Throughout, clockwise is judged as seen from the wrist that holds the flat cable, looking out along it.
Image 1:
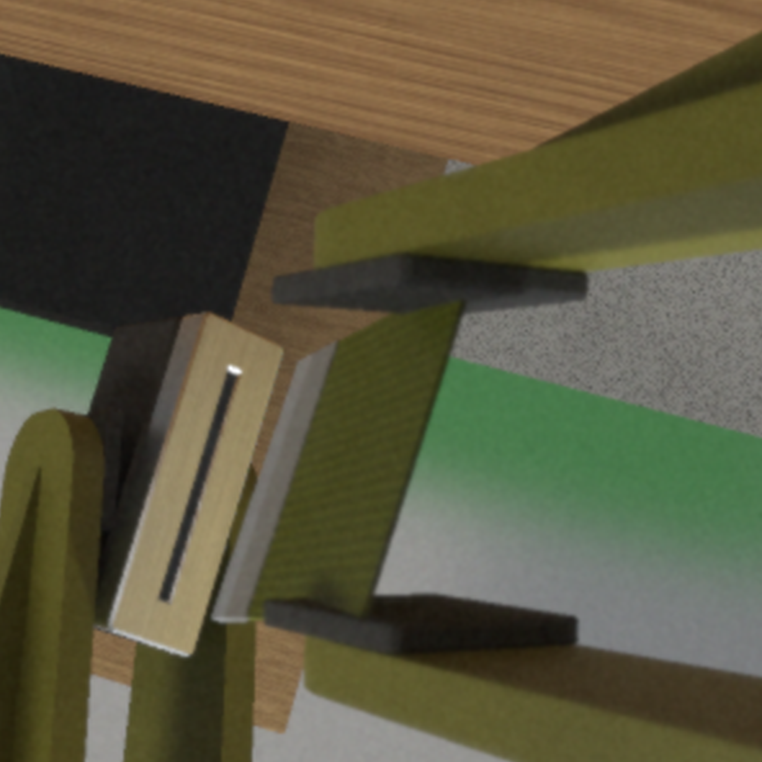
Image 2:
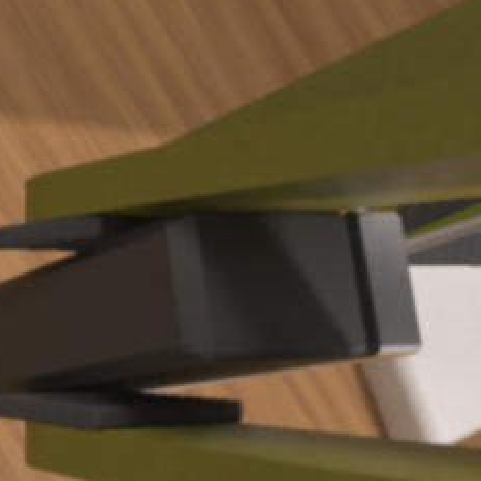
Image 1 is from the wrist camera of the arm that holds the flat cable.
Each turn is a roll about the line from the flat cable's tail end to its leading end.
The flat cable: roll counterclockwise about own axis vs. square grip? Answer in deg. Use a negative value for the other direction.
-21
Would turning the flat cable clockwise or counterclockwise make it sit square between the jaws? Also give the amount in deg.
counterclockwise, 21 deg
